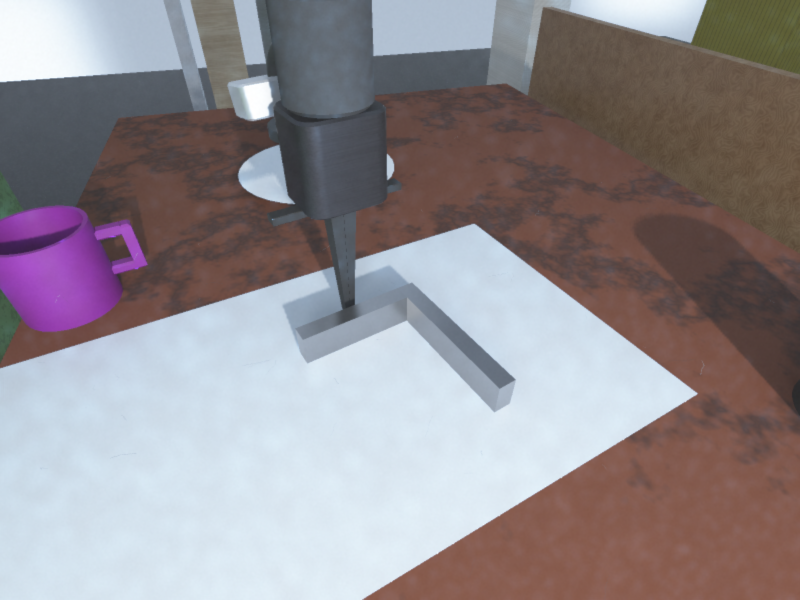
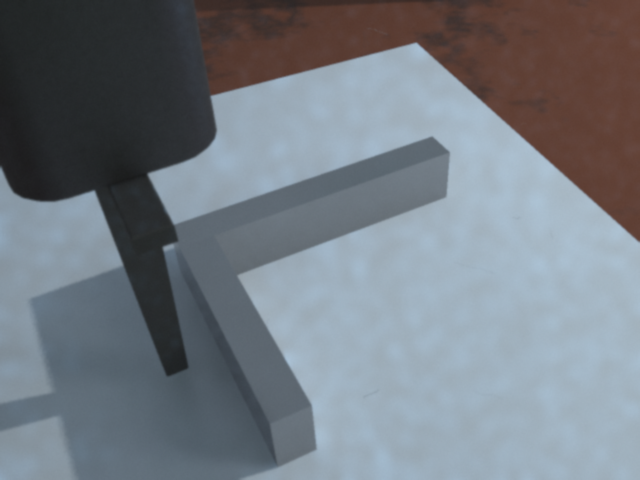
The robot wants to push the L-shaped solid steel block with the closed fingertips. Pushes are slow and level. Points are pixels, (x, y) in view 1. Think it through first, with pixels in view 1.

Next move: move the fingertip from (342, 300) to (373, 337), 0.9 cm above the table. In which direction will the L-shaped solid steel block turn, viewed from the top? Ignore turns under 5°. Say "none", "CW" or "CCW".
Center of mass: (408, 333)
Looking along the push, its line passes 2.4 cm right of the center of mass.
Pushing on the right turns it counterclockwise.
Answer: CCW
